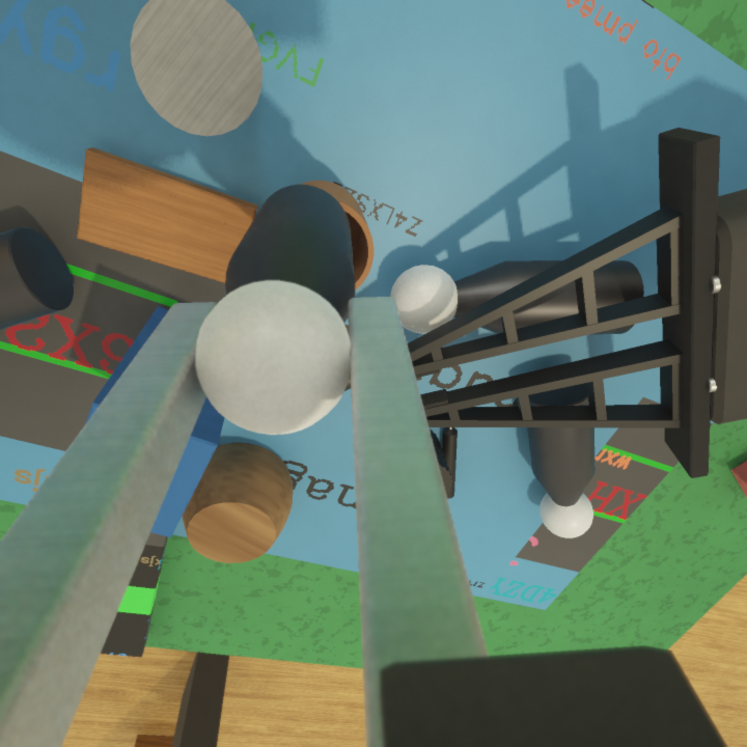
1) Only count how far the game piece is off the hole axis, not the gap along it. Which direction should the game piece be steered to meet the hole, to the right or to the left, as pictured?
It should be steered to the right.
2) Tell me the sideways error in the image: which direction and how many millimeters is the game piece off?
Left, 5.2 mm
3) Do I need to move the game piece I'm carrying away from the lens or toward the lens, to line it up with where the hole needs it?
I need to move it away from the lens.
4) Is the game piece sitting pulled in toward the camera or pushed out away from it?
Pulled in toward the camera, 6.4 mm.
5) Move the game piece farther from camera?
Yes
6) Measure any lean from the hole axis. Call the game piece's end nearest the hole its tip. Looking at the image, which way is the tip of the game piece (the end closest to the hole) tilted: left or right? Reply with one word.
right
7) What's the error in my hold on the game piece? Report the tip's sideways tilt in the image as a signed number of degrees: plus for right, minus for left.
2.7°
